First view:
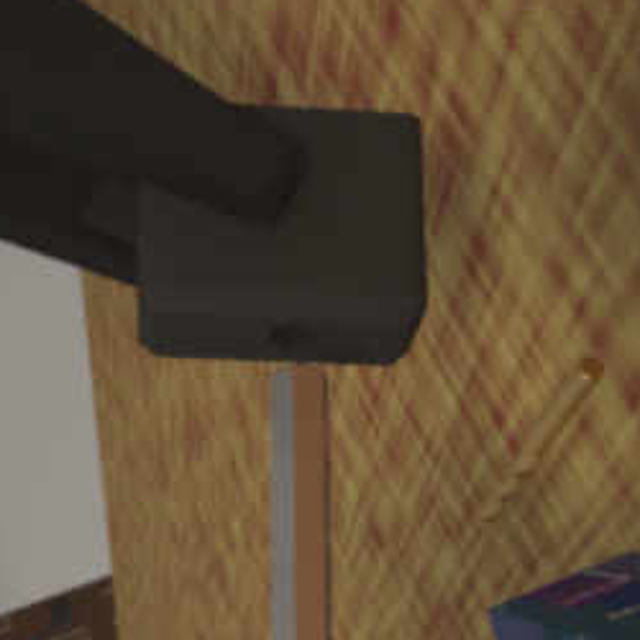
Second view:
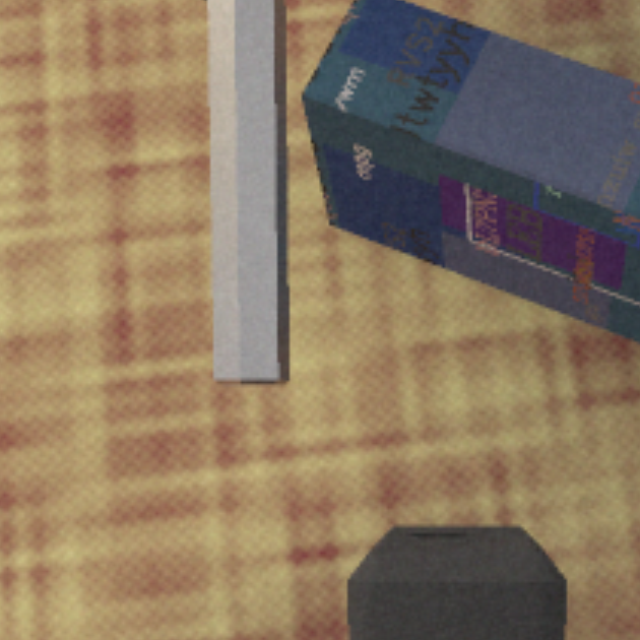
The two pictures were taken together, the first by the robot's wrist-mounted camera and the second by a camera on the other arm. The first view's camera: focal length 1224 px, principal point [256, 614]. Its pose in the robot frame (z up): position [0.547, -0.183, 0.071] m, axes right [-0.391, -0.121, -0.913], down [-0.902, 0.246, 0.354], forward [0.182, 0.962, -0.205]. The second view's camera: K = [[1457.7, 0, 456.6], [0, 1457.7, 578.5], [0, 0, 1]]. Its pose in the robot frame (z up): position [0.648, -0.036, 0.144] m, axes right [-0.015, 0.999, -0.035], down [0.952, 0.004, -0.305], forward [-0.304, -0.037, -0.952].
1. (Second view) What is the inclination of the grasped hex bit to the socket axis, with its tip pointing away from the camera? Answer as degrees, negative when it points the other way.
0

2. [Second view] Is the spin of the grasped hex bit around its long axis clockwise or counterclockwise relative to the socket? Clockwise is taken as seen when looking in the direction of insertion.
counterclockwise

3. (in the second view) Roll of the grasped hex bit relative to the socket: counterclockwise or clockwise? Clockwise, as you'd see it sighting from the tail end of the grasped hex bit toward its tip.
counterclockwise

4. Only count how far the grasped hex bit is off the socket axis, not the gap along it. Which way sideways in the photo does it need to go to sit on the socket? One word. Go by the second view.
right

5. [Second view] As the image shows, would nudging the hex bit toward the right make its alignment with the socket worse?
No
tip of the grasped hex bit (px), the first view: [300, 374]
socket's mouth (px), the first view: [294, 336]
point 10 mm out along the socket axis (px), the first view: [295, 409]
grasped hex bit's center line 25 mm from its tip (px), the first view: [301, 590]
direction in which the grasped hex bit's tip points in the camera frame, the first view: [0.00, -0.97, 0.25]
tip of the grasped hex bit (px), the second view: [252, 384]
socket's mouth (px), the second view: [444, 535]
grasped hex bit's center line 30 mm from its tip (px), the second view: [247, 29]
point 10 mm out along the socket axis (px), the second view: [444, 422]
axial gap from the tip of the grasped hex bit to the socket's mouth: 13.2 mm
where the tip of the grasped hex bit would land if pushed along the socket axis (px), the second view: [254, 536]
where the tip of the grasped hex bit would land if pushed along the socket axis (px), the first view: [299, 268]

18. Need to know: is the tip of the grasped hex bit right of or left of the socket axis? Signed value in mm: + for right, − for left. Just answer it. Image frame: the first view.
0.6

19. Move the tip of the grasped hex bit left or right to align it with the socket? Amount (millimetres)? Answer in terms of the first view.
left, 0.6 mm
